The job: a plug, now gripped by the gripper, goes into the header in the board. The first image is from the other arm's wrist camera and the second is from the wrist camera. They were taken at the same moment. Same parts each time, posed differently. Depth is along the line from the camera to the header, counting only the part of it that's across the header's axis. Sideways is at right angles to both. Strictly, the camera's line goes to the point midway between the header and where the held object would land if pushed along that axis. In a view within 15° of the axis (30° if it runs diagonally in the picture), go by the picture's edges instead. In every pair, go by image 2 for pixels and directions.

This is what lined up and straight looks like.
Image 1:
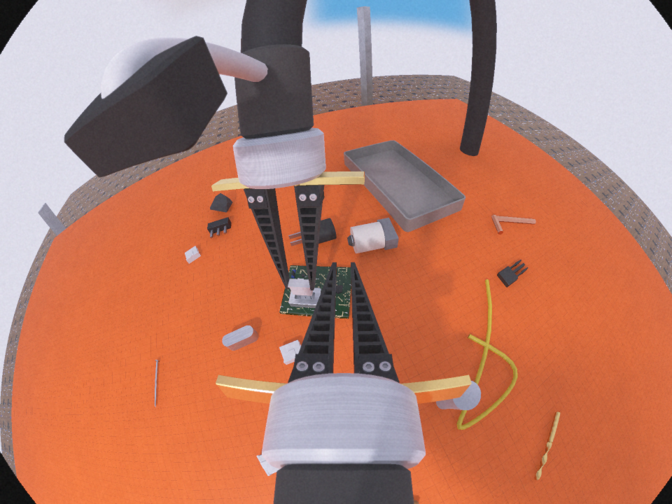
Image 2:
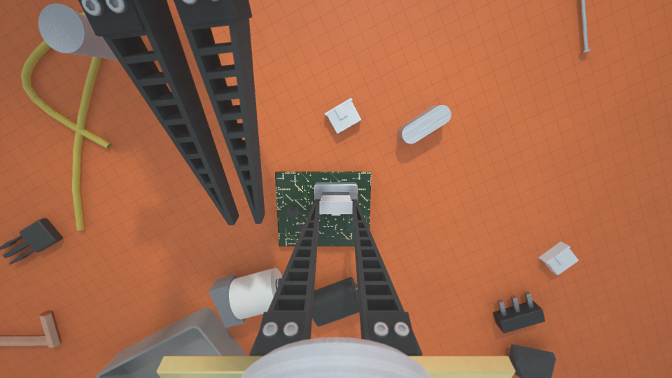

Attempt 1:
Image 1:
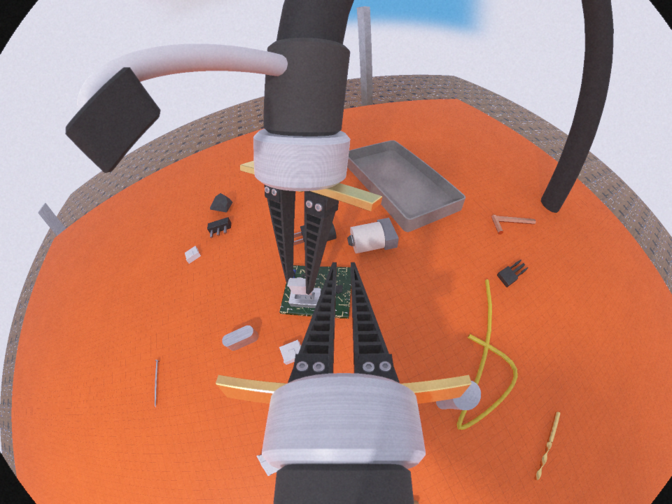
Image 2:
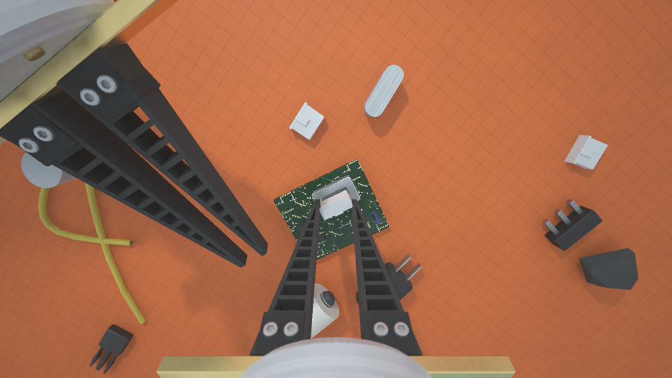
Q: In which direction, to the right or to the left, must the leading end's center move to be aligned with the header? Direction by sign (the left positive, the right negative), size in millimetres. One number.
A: 0

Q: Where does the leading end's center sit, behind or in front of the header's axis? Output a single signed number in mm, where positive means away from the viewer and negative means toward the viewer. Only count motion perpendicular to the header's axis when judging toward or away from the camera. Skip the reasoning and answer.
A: 0

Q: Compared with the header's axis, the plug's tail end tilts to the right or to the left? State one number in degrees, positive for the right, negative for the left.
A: 0

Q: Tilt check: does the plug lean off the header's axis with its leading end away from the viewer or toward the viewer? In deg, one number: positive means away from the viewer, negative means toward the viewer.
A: 0
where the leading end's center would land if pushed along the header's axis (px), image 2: (335, 197)
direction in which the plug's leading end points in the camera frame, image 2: [0.00, -0.24, 0.97]
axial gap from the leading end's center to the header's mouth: 10 mm

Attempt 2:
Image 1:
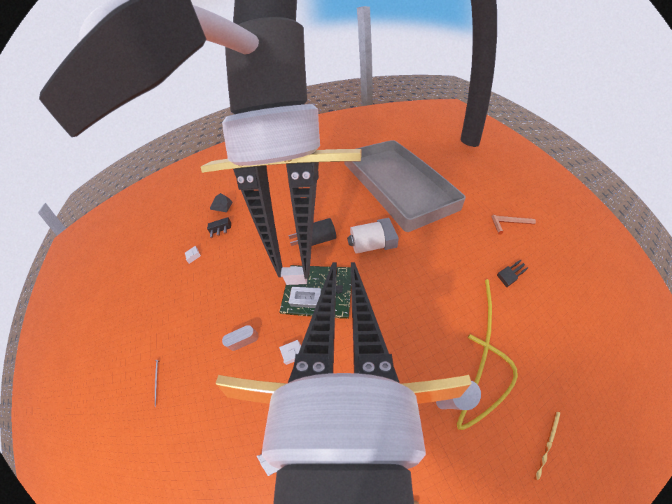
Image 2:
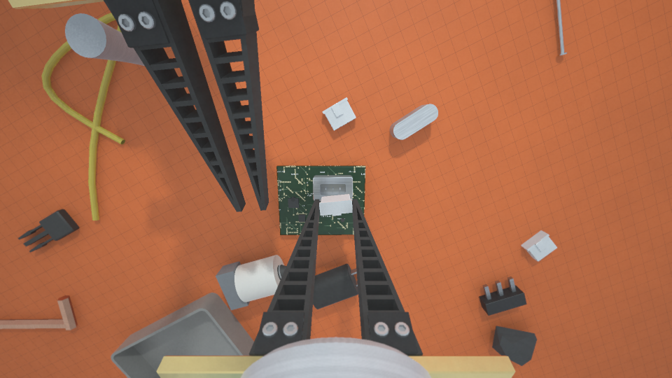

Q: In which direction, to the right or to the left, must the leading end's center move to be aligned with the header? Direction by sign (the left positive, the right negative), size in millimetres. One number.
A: 2

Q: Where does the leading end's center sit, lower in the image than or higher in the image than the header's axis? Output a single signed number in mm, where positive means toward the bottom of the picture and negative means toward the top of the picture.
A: 1

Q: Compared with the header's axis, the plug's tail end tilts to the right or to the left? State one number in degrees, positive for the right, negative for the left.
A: 0

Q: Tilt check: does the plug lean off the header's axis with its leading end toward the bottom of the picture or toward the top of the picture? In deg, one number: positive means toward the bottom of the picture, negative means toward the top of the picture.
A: 1
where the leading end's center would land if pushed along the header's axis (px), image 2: (335, 191)
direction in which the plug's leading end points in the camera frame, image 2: [0.00, -0.24, 0.97]
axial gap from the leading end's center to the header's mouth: 28 mm

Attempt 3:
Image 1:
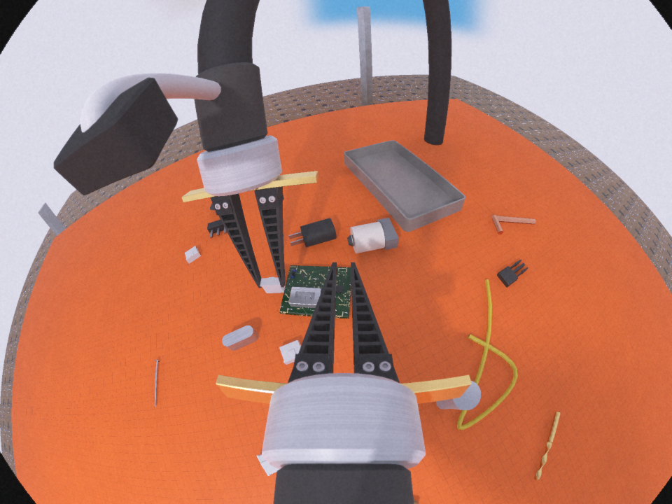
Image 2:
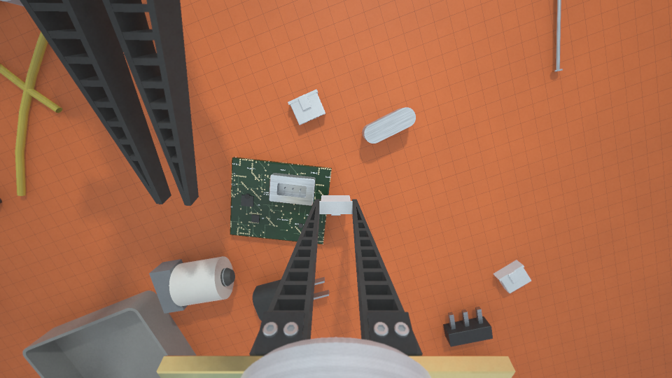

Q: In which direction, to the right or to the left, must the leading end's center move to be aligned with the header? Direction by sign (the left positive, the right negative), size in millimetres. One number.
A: 34

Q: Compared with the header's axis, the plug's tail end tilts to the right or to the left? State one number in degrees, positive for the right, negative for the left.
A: 1
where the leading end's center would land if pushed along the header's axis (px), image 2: (335, 199)
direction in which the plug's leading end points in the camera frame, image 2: [-0.02, -0.24, 0.97]
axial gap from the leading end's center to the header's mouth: 3 mm

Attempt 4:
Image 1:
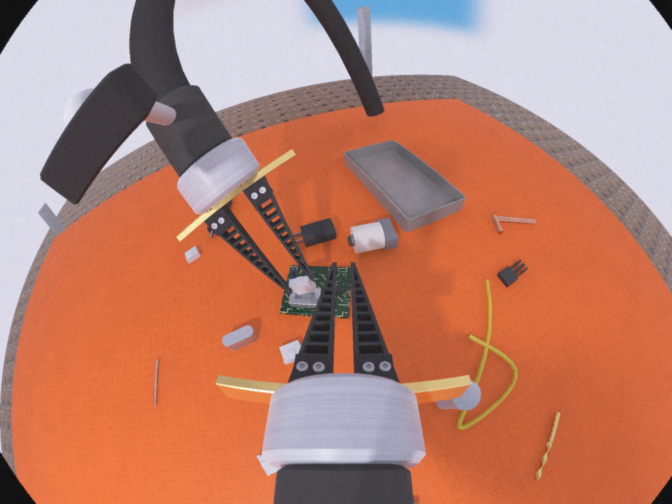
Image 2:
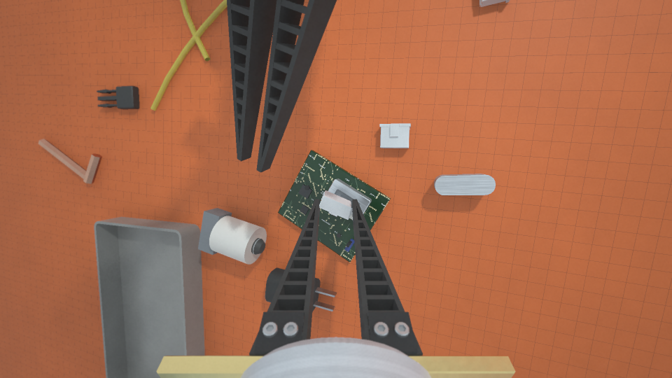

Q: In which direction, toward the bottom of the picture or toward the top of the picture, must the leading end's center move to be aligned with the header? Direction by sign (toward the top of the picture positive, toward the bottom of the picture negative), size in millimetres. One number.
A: -4

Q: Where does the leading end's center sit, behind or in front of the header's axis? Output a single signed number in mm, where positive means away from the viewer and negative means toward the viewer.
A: 3

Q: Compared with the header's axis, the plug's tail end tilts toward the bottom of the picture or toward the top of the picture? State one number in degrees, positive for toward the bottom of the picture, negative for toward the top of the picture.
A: 15

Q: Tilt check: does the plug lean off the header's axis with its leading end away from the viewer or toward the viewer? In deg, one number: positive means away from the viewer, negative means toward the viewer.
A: 11
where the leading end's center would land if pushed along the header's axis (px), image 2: (340, 198)
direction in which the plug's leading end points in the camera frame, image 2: [0.00, -0.24, 0.97]
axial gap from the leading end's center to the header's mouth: 12 mm

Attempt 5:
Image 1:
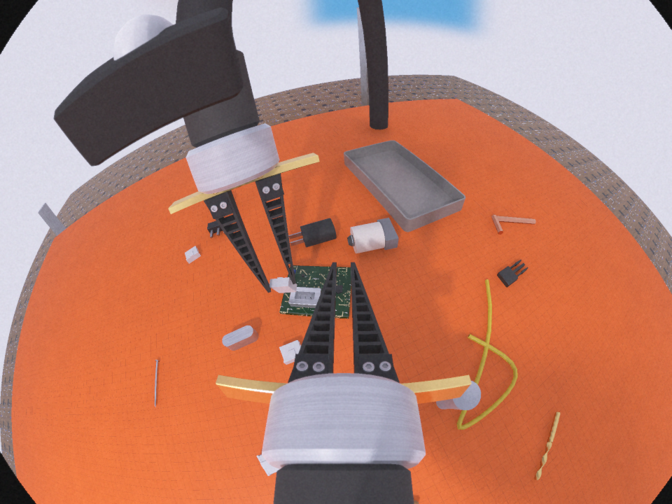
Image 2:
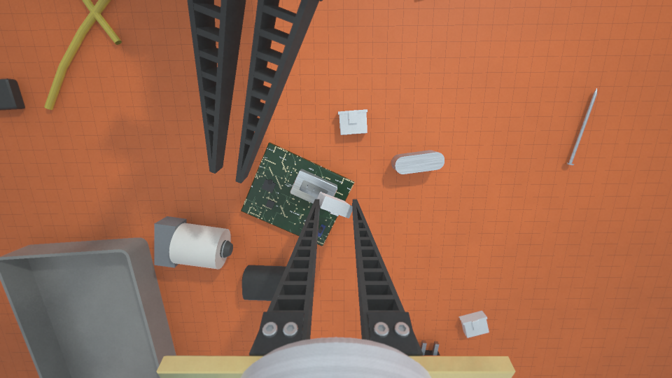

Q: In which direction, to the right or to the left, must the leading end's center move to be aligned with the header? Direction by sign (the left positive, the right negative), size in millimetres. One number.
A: 14

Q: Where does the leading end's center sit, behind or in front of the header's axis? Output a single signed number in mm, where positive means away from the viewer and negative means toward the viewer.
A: 2

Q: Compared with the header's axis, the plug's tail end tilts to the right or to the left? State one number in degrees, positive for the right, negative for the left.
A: 17

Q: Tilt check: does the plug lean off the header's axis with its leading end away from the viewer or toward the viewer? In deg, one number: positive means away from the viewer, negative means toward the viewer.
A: 6
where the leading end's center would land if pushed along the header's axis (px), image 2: (330, 195)
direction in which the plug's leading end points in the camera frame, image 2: [-0.30, -0.19, 0.94]
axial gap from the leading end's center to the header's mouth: 16 mm
